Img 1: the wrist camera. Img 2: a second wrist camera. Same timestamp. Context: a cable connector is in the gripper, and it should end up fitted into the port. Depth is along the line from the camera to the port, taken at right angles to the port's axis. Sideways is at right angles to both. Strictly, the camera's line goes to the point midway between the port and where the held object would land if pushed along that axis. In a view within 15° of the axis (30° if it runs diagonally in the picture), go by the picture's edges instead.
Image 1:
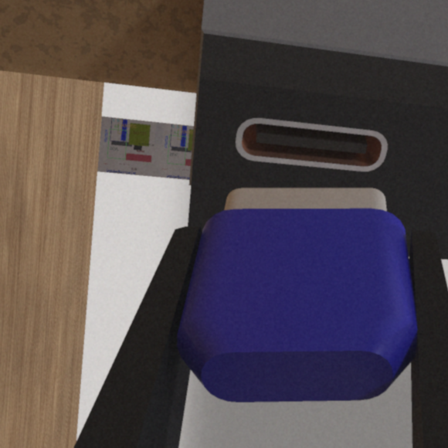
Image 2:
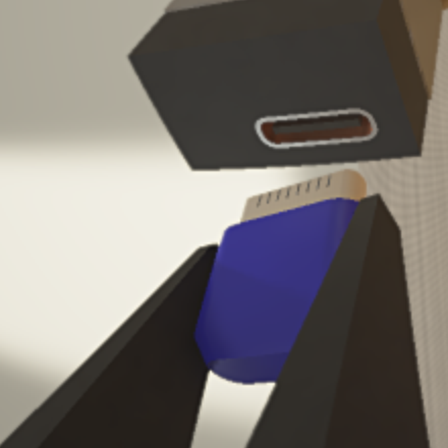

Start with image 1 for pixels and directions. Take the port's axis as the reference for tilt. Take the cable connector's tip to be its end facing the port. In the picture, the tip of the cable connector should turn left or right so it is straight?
left
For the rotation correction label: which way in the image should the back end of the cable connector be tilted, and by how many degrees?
Right, 6°
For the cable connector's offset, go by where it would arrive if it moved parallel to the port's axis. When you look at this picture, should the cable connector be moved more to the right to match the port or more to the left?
right
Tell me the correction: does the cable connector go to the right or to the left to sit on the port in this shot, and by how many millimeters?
To the right, 2.8 millimeters
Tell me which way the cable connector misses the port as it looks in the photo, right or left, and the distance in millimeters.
Left, 2.8 millimeters
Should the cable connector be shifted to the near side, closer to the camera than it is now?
No
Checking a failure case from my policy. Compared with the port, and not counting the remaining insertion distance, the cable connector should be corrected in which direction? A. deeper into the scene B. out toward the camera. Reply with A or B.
A
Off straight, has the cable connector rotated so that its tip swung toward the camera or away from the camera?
Away from the camera
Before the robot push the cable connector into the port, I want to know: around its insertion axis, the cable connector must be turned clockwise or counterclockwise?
Clockwise
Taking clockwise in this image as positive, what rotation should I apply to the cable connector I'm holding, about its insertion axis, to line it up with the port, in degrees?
+10°
